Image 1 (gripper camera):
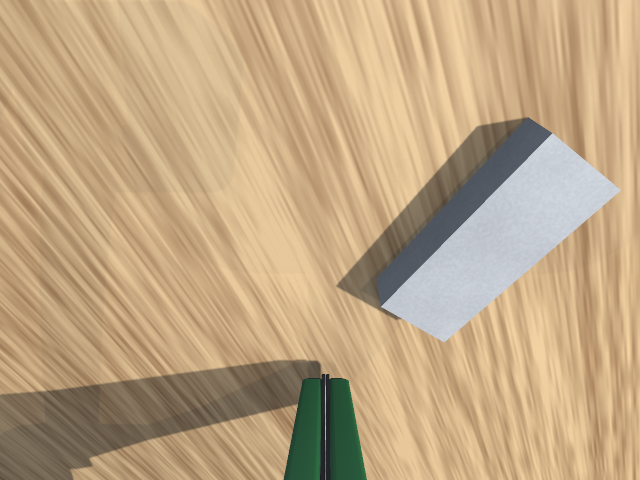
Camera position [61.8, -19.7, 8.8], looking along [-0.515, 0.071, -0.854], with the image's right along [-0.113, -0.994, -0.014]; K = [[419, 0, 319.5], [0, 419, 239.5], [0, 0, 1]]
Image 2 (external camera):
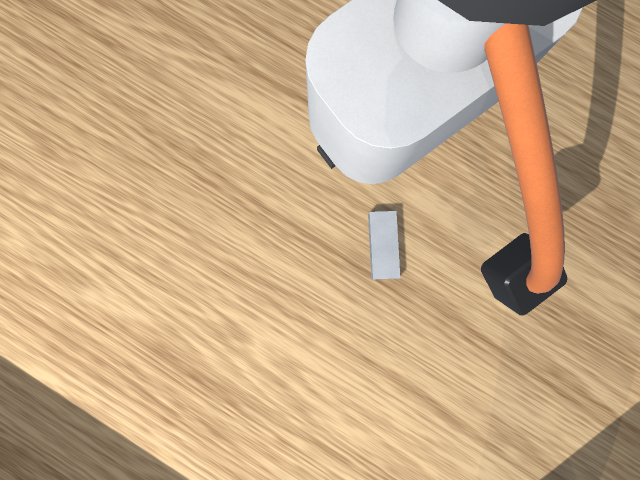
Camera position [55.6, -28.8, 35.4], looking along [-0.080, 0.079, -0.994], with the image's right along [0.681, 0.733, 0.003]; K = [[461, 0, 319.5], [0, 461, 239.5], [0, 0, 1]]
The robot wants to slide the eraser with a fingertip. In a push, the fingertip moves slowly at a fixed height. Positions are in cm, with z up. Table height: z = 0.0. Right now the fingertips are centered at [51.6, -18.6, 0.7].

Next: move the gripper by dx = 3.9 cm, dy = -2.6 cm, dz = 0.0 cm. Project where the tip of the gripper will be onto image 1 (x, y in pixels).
[416, 279]

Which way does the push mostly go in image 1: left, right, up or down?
up

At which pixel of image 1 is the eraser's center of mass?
[482, 240]

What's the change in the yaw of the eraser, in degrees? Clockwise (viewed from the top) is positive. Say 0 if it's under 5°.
11

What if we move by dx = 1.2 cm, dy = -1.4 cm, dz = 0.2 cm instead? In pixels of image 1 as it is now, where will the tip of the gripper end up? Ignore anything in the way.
[371, 368]

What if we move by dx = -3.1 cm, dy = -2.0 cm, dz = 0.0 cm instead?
[397, 452]

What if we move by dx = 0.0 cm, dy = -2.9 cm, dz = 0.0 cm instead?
[426, 388]

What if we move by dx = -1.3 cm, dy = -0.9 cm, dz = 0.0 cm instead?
[360, 420]
